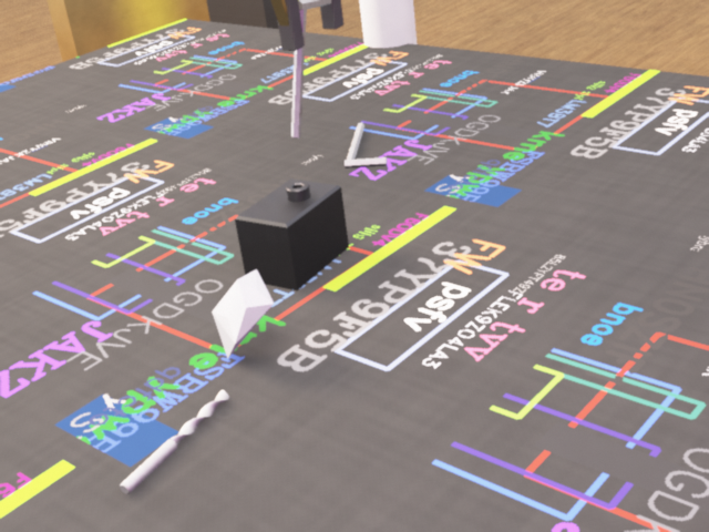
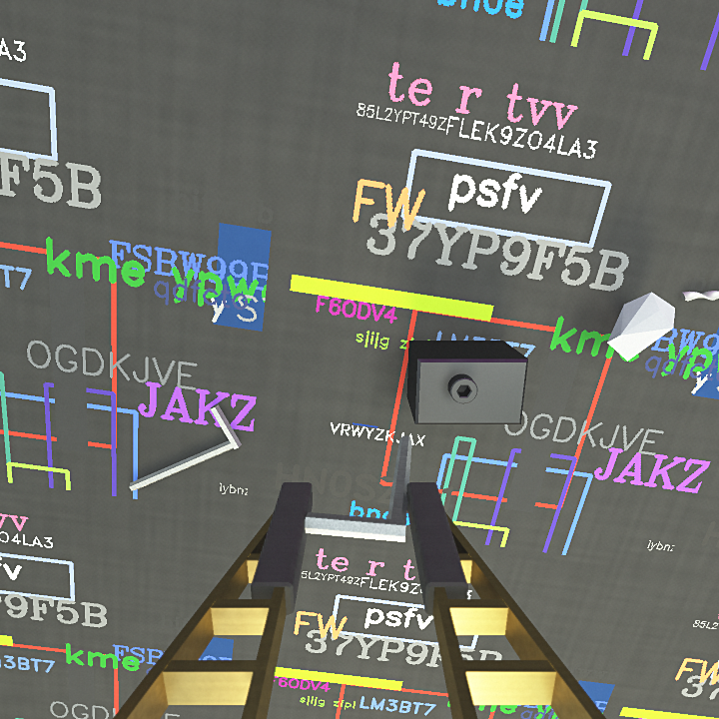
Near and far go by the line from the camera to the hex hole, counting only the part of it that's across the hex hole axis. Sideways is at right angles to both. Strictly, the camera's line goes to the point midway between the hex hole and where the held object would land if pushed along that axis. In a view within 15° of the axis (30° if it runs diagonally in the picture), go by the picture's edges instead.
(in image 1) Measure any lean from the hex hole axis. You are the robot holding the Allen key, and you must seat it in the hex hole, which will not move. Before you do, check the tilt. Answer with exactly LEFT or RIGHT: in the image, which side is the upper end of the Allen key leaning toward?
RIGHT
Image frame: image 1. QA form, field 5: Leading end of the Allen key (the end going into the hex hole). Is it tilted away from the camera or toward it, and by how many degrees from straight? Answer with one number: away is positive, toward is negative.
-2°
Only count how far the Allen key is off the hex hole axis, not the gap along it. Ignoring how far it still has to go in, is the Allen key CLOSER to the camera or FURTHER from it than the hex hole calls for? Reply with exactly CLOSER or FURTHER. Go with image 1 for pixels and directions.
FURTHER
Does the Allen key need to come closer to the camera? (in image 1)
Yes.
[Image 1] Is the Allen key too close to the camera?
No.
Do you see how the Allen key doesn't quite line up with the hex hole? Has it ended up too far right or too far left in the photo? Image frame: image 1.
It's ended up too far right.
